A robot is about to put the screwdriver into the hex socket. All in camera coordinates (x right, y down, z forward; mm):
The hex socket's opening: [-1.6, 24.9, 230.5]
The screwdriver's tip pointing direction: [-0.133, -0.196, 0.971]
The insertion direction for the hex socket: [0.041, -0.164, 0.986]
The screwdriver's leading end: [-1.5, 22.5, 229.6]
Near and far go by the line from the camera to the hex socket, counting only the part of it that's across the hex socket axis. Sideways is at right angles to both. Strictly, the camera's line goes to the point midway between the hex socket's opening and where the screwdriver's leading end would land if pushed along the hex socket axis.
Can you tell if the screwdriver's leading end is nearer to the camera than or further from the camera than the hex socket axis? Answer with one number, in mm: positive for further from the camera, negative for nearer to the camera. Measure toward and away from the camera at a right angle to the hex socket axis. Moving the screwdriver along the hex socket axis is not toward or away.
-2

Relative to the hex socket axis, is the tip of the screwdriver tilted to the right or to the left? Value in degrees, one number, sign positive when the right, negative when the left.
-10.2

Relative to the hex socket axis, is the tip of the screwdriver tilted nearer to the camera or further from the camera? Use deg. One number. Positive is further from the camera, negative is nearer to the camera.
-0.2
